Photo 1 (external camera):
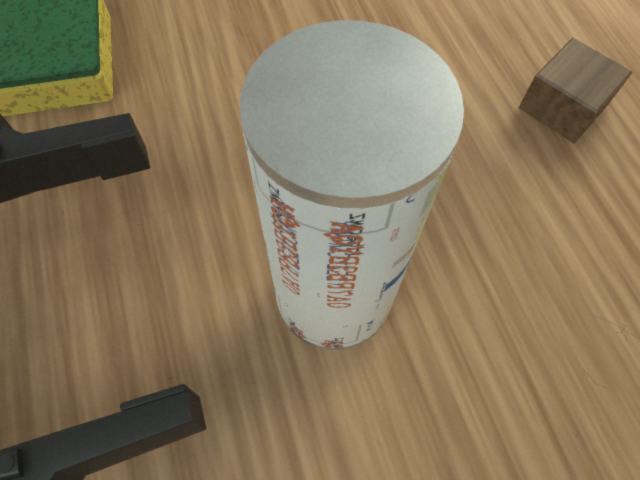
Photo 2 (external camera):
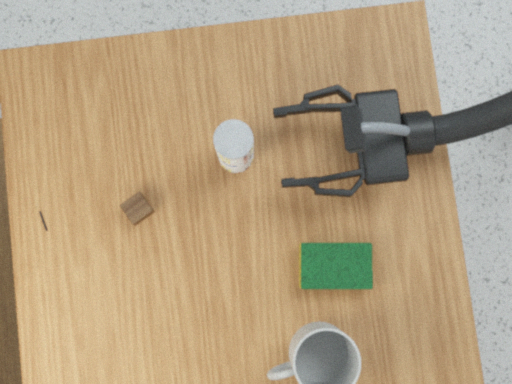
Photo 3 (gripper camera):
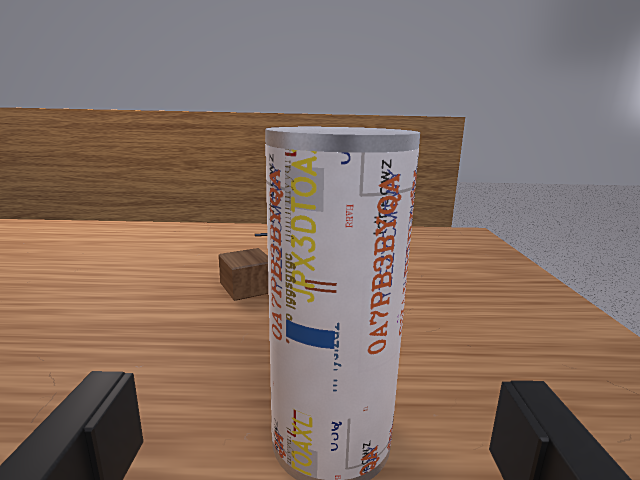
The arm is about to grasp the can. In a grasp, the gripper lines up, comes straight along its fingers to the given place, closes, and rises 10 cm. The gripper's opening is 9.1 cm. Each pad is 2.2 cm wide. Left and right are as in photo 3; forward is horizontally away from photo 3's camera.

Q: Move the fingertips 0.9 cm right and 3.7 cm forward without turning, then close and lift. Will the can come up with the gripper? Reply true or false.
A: false
